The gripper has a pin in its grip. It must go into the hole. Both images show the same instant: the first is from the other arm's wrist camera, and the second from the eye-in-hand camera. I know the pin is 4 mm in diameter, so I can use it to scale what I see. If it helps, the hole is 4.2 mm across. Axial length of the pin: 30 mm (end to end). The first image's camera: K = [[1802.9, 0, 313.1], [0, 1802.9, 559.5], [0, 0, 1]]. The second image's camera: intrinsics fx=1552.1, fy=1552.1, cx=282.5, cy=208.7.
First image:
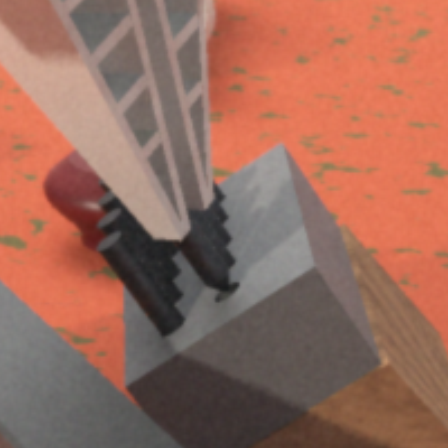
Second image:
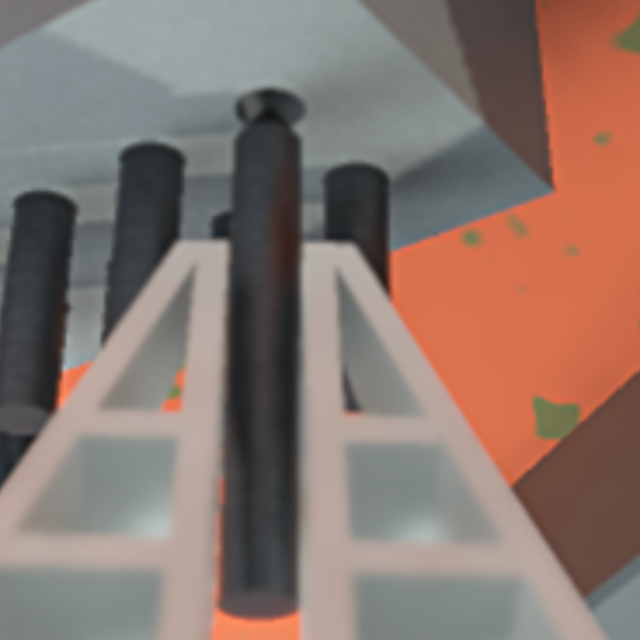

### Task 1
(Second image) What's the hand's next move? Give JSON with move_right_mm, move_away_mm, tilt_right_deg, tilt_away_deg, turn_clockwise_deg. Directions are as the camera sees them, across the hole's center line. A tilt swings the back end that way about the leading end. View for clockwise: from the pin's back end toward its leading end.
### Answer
{"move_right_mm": 0.1, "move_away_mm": 0.0, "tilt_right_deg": 0, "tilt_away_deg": 0, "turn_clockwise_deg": 0}
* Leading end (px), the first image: [227, 290]
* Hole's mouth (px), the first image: [227, 292]
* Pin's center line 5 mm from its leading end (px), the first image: [206, 262]
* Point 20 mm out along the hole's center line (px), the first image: [143, 175]
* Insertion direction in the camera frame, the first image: [0.53, 0.70, 0.47]
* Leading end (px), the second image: [268, 111]
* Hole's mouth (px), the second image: [270, 109]
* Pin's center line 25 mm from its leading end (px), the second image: [260, 511]
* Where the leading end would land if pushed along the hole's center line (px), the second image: [268, 109]
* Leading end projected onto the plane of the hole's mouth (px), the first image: [227, 291]
